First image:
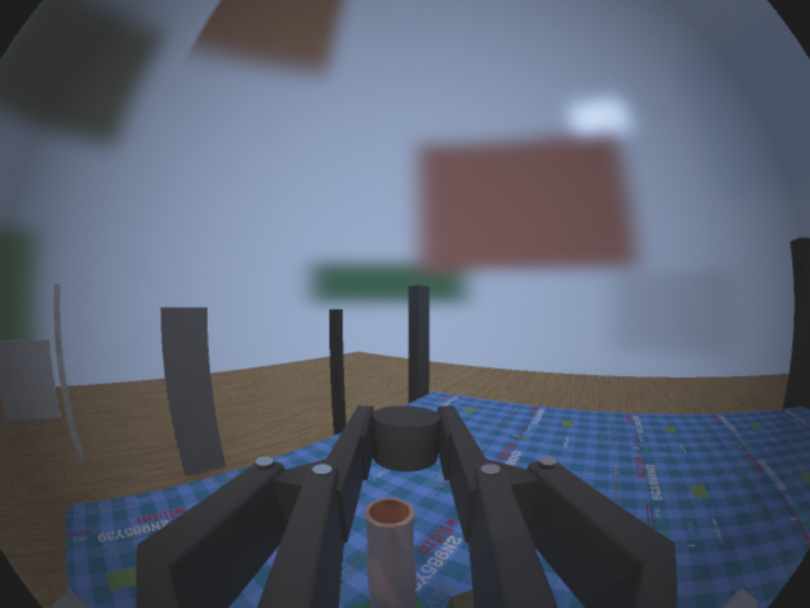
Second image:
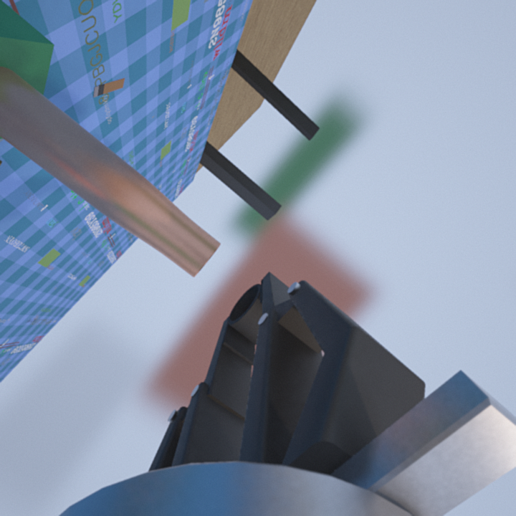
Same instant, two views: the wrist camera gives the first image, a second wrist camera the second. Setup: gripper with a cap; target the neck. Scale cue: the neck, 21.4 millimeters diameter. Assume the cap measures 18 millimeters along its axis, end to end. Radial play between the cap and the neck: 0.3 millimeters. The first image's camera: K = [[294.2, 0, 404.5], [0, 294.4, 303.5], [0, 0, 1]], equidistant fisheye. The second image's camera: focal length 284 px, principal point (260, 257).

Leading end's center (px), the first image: (404, 456)
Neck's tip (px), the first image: (389, 511)
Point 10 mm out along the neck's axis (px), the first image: (388, 494)
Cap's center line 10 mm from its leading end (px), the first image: (405, 434)
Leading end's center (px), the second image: (243, 303)
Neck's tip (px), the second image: (207, 260)
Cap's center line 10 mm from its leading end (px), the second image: (258, 314)
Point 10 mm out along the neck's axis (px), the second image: (223, 273)
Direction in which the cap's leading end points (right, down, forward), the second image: [-0.74, -0.63, -0.23]
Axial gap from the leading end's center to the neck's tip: 2.82 cm
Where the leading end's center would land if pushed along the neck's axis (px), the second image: (200, 269)
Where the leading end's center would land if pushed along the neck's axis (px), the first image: (404, 509)

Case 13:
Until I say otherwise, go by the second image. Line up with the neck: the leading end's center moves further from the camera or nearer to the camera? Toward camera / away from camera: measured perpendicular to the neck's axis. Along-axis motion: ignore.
Nearer

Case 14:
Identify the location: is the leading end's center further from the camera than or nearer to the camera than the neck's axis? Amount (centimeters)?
0.38 cm further

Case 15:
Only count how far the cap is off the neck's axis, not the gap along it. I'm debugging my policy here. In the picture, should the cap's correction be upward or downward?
Upward

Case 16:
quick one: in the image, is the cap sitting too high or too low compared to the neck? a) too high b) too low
b

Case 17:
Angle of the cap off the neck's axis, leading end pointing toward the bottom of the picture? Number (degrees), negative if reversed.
-1

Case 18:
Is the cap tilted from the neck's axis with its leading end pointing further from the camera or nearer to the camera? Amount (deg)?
4° nearer

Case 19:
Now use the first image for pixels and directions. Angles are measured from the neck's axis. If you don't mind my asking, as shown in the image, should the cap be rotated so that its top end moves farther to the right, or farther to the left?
Its top end should move 2° farther to the left.

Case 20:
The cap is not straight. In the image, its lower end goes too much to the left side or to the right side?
left
